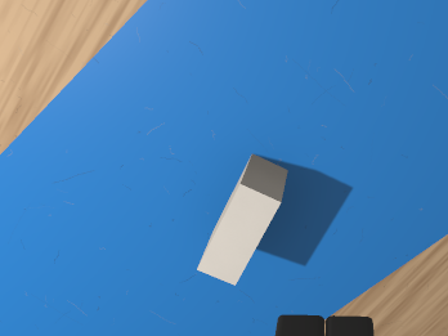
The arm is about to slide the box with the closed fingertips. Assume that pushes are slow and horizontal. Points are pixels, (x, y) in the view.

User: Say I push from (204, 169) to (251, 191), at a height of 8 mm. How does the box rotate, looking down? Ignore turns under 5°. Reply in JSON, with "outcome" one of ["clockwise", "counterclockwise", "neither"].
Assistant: {"outcome": "clockwise"}
